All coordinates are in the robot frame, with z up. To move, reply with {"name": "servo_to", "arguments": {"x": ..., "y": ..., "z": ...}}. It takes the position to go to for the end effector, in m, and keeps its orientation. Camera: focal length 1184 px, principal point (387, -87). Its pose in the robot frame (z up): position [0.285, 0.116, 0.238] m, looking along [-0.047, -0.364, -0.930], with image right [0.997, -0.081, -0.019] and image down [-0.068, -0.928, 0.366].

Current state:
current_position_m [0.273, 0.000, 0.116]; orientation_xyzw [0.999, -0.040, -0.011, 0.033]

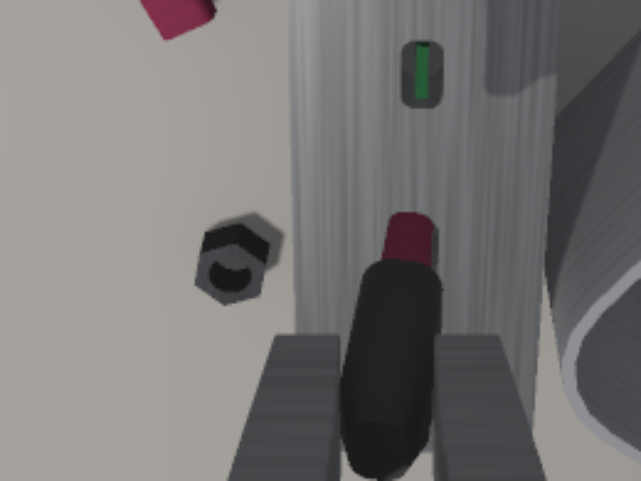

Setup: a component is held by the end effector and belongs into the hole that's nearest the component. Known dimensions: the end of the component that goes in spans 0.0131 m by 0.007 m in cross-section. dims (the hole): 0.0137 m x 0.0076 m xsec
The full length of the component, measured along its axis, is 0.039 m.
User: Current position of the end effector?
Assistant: [0.273, 0.000, 0.116]

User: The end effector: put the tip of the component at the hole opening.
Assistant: {"name": "servo_to", "arguments": {"x": 0.276, "y": 0.011, "z": 0.083}}
